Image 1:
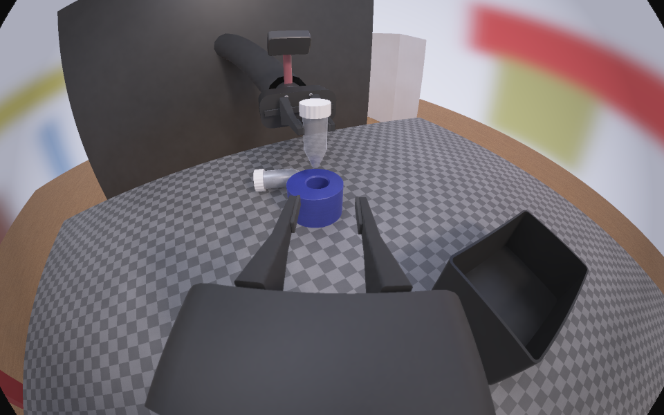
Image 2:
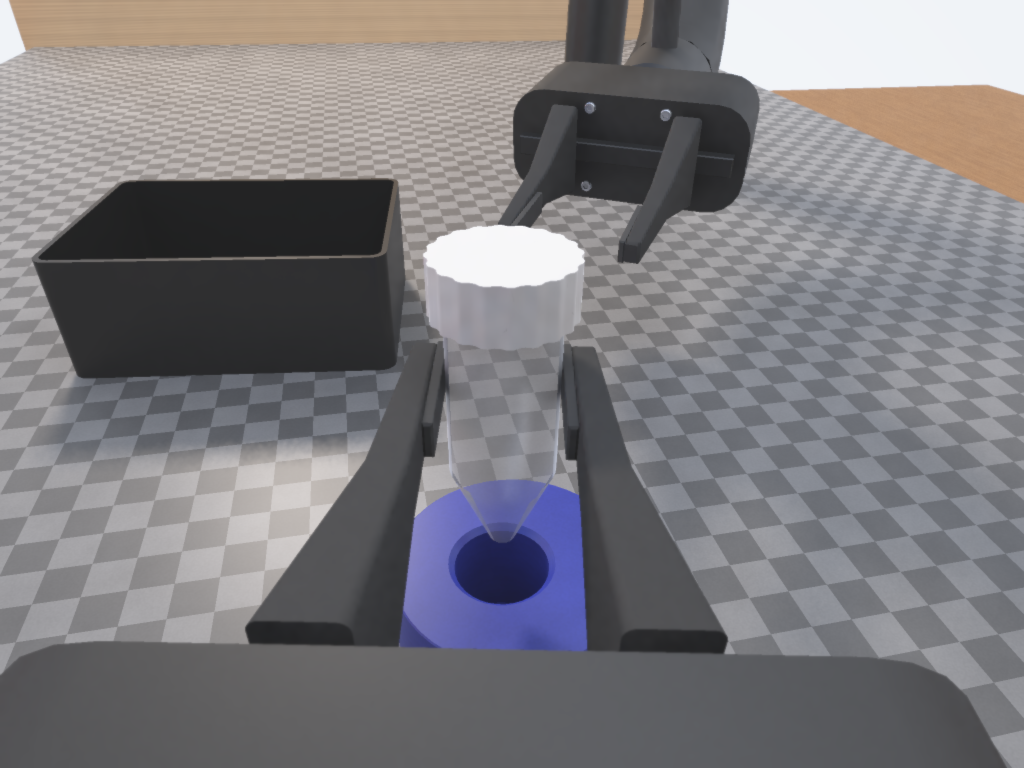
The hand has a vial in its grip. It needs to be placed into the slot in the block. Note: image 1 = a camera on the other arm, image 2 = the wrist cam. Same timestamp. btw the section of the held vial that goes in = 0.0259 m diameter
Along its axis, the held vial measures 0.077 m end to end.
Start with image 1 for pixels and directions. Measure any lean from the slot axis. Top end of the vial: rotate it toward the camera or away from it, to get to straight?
Away
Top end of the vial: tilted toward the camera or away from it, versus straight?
Toward
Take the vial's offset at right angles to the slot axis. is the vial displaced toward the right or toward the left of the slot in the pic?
toward the left
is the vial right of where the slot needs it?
no
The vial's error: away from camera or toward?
Away from the camera.
